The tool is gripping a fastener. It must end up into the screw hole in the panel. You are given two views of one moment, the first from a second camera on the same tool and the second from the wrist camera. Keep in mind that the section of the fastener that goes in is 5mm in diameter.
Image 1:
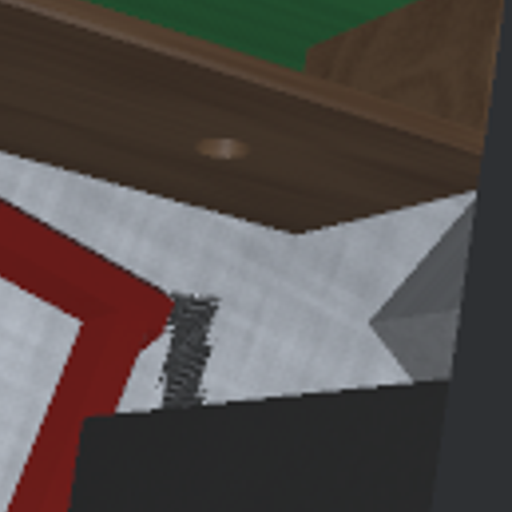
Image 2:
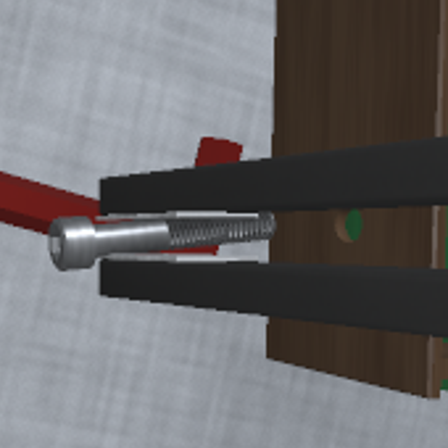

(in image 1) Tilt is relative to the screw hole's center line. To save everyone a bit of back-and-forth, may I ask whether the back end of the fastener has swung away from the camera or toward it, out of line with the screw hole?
Away
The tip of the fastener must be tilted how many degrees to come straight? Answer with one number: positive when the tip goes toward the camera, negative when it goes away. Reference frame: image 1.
-10°
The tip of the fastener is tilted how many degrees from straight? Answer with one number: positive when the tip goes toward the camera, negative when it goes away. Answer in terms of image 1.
+10°
